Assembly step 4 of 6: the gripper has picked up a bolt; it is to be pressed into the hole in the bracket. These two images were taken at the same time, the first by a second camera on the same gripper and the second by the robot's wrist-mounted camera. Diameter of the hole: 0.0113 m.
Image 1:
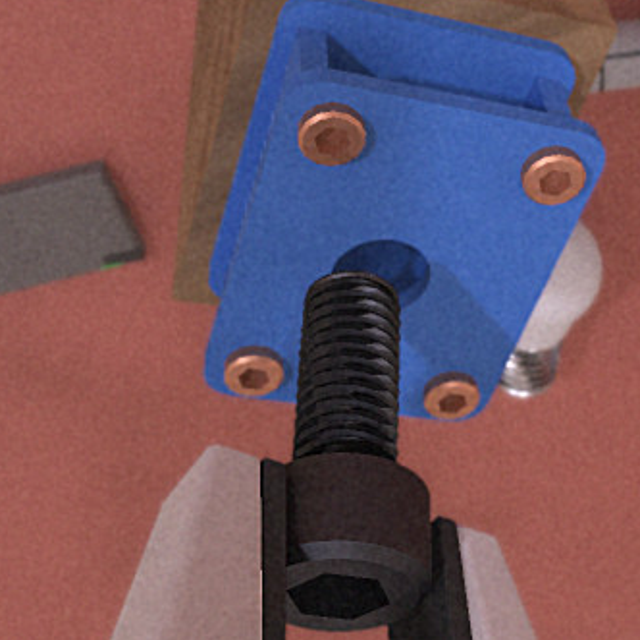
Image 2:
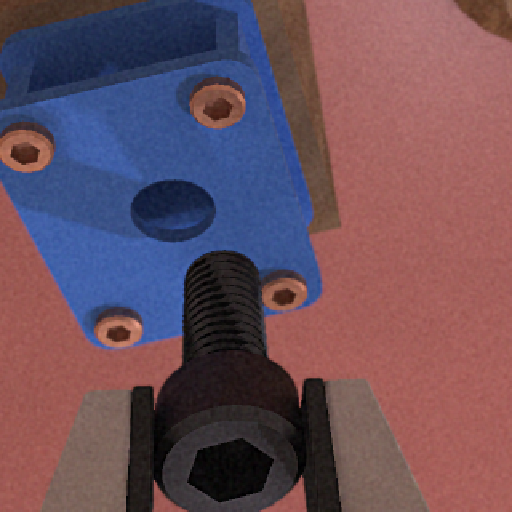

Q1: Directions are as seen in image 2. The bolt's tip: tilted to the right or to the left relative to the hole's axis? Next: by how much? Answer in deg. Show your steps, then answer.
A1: Tip at (222,279)
30 mm back along its center line: (230,461)
If it were straight, that would be at (226,494)
The difference has a component of 2.5 px to the right
At about 9.83 px/mm, that's 2.5 / 9.83 = 0.3 mm
Its rear end leans asin(0.3 / 30) = 1° that way, so its tip points to the left
Answer: Left, 1°
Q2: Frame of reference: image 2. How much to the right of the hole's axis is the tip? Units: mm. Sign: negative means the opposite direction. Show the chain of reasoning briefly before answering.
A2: Tip at (222,279), hole at (173,211)
Gap along the axis ≈ 9.3 mm
Pushed straight in, it lands at (221,228)
Its miss has a component of 47.9 px to the right
Scale that way ≈ 7.52 px/mm
Offset = 47.9 / 7.52 = 6.4 mm
Answer: +6.4
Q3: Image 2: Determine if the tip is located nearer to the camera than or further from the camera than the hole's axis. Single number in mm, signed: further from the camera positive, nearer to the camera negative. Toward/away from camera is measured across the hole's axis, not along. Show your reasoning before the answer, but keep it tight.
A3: Image 2: tip at (222,279), hole at (173,211)
Image 1: tip at (352,298), hole at (380,277)
Let g be the gap along the axis, d the offset away from image 2's camera, and s the offset to the right in image 2
s ≈ 6.4 mm
In image 2 it looks 8.6 mm out along the axis: 0.68 g + 0.73 d - 0.03 s = 8.6
In image 1 it looks 1.7 mm out along the axis: 0.69 g - 0.58 d - 0.44 s = 1.7
Solving: g = 9.3 mm, d = 3.3 mm
Answer: +3.3
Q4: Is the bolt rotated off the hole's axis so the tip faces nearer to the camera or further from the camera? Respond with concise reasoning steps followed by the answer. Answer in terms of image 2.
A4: If it were straight, the bolt would be seen about 47° from end-on
It's seen about 37° from end-on
Its rear end leans 47 - 37 = 10° nearer to the camera, so its tip points further from the camera
Answer: Further
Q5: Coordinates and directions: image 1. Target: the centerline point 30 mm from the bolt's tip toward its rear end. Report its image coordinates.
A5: (339,583)
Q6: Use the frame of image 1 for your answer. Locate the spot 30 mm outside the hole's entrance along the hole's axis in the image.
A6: (406,503)
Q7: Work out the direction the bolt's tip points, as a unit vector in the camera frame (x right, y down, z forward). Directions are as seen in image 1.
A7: [-0.03, -0.69, 0.72]
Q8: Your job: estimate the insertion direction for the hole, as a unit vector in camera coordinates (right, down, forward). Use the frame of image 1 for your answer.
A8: [-0.14, -0.58, 0.80]
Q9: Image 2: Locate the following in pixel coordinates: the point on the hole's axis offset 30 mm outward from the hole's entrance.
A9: (166,401)
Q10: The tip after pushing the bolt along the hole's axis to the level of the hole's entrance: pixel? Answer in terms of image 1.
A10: (347,237)
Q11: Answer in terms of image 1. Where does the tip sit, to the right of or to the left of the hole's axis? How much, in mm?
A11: Left, 3.2 mm
